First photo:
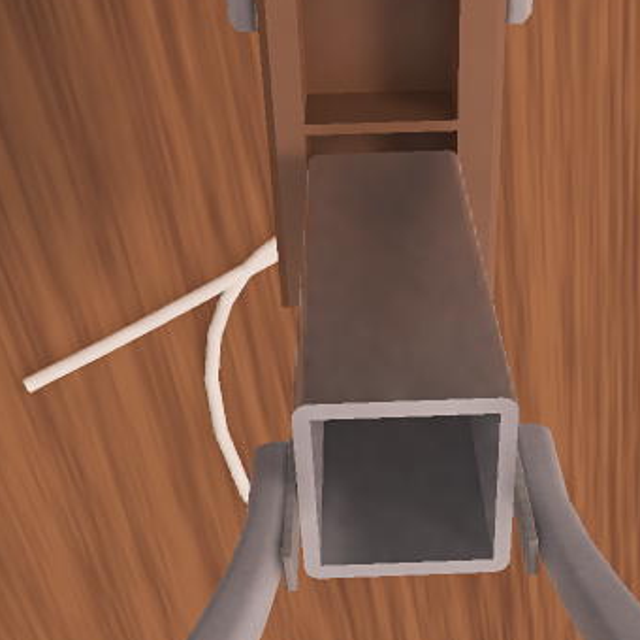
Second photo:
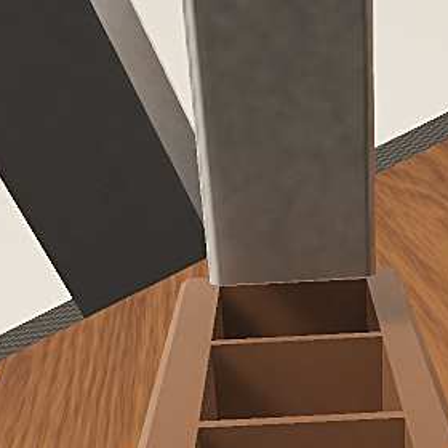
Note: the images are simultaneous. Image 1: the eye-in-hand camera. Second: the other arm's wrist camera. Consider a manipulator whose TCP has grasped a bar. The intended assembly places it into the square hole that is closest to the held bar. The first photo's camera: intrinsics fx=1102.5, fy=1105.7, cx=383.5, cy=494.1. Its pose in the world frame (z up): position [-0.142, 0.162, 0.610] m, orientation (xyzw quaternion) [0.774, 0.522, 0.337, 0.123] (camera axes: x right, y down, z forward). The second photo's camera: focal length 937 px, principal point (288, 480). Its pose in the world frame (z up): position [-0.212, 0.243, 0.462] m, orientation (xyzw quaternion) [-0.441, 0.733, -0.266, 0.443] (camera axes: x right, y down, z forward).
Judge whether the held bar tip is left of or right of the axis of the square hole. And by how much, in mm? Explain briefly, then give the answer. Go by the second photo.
Tip at (291, 256), square hole at (294, 307)
Gap along the axis ≈ 10.3 mm
Pushed straight in, it lands at (294, 307)
Its miss has a component of 0.5 px left
Scale that way ≈ 5.06 px/mm
Offset = 0.5 / 5.06 = 0.1 mm
=> left, 0.1 mm
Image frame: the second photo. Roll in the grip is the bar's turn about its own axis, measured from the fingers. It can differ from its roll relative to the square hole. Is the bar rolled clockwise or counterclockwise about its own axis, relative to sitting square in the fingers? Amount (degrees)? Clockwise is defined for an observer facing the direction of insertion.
clockwise, 3 degrees
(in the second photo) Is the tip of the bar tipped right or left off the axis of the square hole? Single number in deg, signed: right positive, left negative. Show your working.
Tip at (291, 256)
30 mm back along its center line: (282, 88)
If it were straight, that would be at (283, 88)
The difference has a component of 1.1 px left
At about 5.68 px/mm, that's 1.1 / 5.68 = 0.2 mm
Its rear end leans asin(0.2 / 30) = 0° that way
=> 0
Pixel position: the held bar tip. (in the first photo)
(384, 224)
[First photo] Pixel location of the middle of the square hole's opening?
(383, 206)
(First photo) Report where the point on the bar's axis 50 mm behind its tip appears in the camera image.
(394, 345)
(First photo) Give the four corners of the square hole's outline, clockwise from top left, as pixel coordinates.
(304, 135), (457, 130), (455, 271), (314, 276)
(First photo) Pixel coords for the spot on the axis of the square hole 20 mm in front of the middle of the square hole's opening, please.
(385, 246)
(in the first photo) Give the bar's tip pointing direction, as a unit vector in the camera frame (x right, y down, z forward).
[-0.03, -0.60, 0.80]
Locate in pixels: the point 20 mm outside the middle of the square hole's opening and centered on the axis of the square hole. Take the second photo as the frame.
(289, 205)
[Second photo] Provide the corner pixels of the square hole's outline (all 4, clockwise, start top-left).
(219, 286), (366, 278), (381, 331), (211, 340)
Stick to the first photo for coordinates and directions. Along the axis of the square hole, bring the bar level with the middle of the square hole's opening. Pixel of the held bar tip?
(383, 205)
